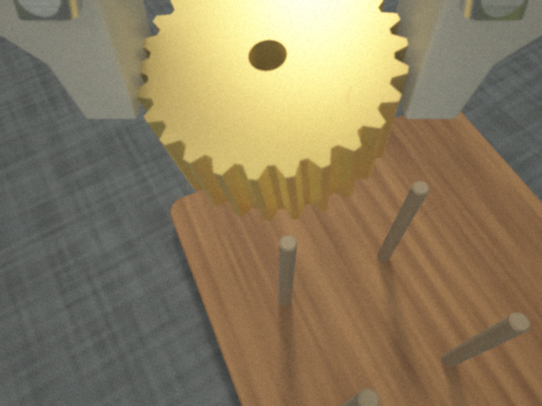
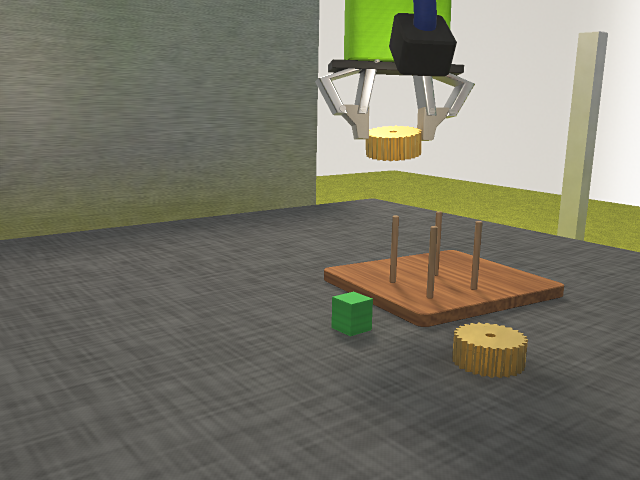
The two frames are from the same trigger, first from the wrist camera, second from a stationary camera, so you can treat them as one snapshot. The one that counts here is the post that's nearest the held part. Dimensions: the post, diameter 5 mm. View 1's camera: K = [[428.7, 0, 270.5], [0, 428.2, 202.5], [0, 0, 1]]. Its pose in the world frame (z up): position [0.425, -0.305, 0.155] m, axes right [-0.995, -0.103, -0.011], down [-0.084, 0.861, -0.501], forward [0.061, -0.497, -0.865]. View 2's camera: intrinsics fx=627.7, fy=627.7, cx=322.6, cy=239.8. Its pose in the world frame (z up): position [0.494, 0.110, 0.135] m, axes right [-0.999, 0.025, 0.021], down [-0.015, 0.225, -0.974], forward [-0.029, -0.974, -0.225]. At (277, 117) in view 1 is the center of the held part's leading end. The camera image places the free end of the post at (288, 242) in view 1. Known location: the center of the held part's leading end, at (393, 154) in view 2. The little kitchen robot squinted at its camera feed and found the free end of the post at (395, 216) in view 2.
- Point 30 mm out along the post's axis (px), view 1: (291, 183)
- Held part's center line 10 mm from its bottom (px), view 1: (272, 83)
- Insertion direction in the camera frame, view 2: [-0.02, 0.97, 0.22]
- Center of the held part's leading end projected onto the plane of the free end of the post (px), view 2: (390, 214)
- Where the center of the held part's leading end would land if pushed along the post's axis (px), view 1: (277, 228)

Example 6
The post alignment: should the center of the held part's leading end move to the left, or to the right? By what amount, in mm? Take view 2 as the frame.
3.9 mm right

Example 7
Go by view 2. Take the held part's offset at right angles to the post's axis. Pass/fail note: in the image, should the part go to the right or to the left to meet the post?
To the right

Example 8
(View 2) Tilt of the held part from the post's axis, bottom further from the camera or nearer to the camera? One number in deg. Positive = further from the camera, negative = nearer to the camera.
10

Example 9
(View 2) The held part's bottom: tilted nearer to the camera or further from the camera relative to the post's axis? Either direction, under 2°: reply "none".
Further

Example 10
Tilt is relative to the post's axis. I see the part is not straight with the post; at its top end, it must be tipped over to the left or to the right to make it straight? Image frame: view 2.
It must be tipped to the right.

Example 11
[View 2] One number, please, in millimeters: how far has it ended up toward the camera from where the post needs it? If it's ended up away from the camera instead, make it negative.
-3.6 mm

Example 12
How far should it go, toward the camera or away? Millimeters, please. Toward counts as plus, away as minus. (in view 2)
+3.6 mm
